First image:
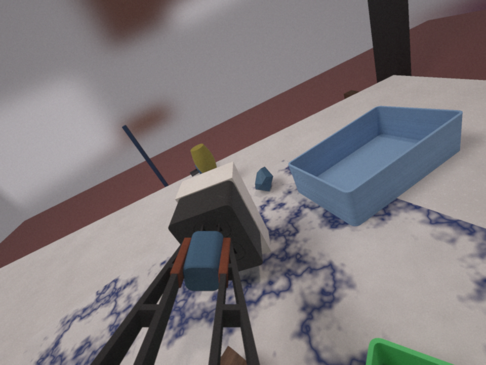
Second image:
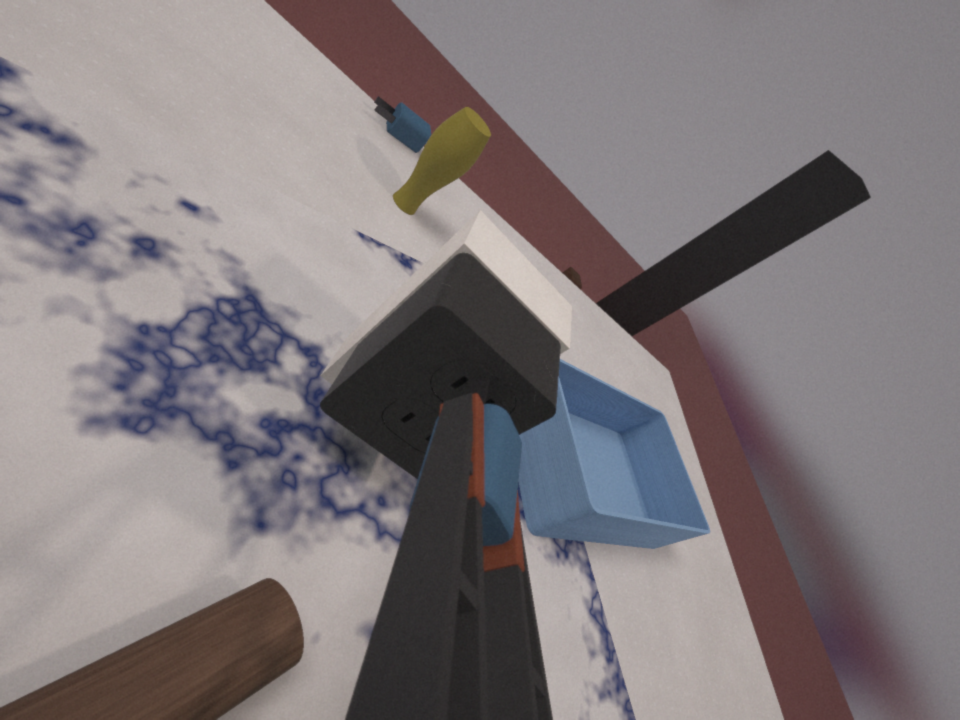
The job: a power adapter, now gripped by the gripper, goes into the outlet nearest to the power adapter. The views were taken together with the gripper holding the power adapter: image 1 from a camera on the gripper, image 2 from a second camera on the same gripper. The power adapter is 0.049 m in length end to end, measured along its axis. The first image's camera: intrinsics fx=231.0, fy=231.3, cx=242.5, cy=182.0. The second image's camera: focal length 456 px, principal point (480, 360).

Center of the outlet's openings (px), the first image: (212, 230)
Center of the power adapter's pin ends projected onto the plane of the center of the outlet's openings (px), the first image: (211, 225)

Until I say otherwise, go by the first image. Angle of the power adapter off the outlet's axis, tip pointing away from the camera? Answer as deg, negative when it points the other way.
2

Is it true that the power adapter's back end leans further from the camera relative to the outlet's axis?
No

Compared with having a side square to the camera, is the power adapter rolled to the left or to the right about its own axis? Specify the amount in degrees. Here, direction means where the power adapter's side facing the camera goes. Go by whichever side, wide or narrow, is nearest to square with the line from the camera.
12° left
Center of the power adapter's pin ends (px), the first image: (211, 226)
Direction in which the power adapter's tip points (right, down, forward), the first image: [0.00, -0.49, 0.87]
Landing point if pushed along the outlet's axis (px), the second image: (488, 390)
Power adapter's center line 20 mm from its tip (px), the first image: (208, 245)

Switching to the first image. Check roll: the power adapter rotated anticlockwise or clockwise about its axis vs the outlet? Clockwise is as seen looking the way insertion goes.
Clockwise

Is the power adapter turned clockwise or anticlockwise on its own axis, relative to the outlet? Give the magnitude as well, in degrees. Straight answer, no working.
23° clockwise
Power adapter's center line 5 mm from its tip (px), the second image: (485, 404)

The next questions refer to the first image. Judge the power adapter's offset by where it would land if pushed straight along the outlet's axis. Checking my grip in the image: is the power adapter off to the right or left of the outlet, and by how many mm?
Left, 1 mm

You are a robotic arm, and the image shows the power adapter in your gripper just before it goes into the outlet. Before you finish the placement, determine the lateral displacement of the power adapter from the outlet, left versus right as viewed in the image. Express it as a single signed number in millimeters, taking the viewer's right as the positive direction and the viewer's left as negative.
-1 mm
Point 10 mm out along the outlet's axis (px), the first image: (211, 239)
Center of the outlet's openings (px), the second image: (472, 393)
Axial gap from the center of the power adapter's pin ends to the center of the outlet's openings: 2 mm
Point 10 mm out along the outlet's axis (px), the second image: (467, 414)

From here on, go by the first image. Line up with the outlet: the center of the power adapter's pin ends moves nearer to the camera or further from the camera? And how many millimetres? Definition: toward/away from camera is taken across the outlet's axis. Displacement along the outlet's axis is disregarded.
6 mm further

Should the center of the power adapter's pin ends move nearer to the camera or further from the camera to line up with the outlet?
Further
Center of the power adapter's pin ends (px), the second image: (487, 393)
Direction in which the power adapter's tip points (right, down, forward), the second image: [0.15, -0.61, 0.78]
